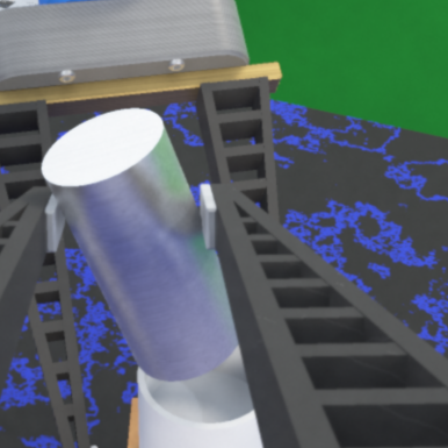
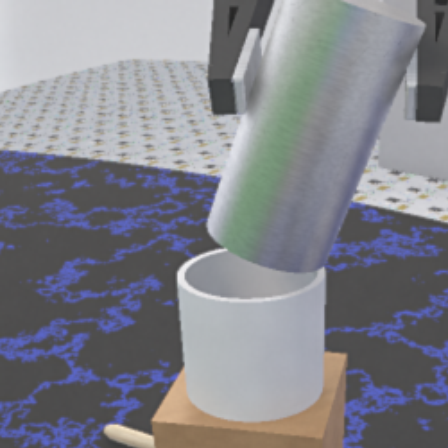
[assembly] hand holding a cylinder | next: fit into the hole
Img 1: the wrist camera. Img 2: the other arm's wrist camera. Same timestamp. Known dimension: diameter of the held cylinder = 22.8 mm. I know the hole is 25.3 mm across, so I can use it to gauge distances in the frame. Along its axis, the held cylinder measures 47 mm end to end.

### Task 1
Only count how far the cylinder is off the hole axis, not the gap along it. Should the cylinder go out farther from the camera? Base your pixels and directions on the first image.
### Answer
No

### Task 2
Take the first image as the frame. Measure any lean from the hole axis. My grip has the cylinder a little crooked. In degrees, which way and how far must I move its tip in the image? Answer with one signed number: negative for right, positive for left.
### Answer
20°

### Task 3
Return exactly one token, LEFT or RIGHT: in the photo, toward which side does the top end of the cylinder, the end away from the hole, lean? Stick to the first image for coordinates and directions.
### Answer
LEFT
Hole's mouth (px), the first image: [207, 374]
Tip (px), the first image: [188, 337]
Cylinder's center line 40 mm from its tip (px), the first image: [116, 177]
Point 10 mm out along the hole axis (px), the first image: [208, 336]
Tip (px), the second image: [267, 240]
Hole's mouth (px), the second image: [251, 271]
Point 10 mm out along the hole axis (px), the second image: [249, 222]
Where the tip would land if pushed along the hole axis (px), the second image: [268, 277]
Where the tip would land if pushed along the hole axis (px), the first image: [188, 364]

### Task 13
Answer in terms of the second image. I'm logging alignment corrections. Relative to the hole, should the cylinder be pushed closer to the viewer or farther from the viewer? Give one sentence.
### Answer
It should be pushed farther from the viewer.

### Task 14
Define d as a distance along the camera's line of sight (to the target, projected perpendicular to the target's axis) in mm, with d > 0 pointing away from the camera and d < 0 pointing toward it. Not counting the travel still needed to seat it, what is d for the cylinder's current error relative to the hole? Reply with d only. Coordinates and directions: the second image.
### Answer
-3.2

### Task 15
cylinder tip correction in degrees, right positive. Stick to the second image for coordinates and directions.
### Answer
19

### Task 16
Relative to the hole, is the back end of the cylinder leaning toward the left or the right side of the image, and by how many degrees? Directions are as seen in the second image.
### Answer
Toward the right side, 19 degrees
